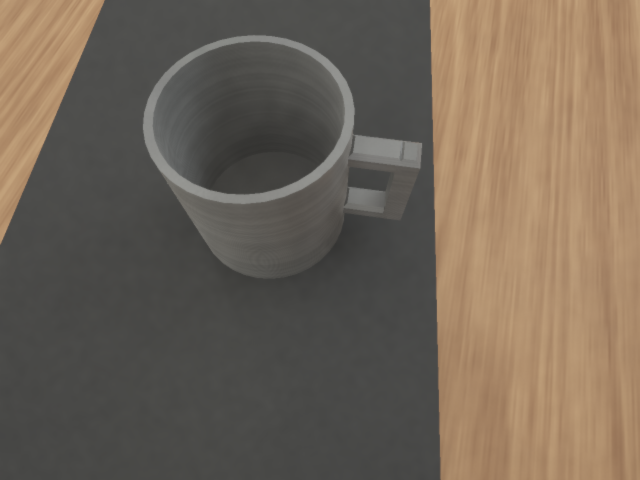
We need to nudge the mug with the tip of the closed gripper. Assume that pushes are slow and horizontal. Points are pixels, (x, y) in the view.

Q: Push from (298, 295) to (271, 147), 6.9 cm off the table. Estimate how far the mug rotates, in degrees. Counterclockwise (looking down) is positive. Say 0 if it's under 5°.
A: 0
